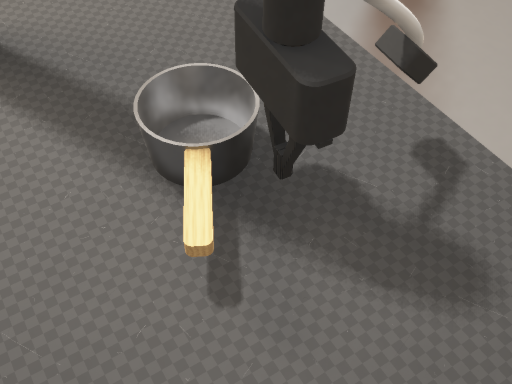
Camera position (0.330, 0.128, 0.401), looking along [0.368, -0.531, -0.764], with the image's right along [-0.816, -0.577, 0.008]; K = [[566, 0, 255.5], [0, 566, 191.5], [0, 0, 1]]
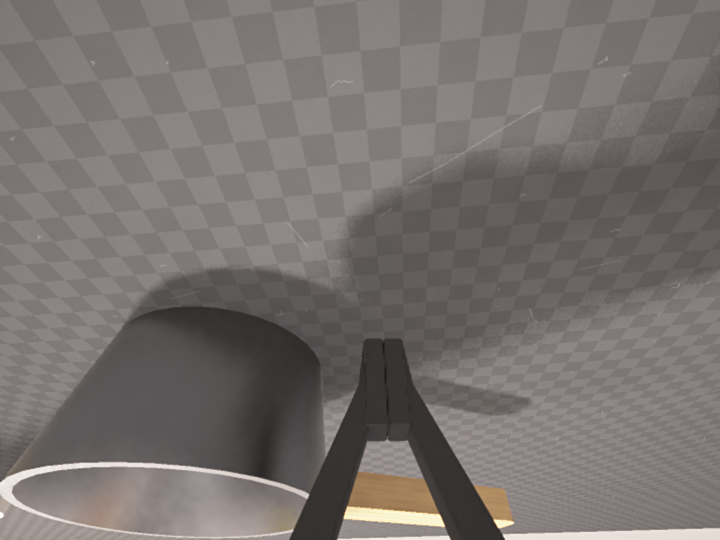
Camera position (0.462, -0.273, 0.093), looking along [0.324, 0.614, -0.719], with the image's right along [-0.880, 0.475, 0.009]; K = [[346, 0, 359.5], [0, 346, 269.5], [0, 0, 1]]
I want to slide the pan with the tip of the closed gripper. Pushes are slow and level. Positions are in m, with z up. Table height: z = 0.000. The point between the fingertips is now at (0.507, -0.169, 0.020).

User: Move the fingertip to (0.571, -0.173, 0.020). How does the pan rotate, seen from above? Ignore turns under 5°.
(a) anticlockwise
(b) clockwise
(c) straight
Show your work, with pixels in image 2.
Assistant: The push goes from (382, 348) to (246, 384).
In image 2, it goes mostly left.
The center of mass is at (224, 419). Projected to the push's height, it's at (227, 409).
The push's line passes above the center of mass.
Pushing left, above the center of mass, turns it counterclockwise.
Answer: a

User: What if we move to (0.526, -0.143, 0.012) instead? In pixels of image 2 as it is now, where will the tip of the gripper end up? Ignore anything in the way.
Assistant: (369, 372)

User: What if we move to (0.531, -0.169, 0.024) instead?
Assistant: (328, 374)
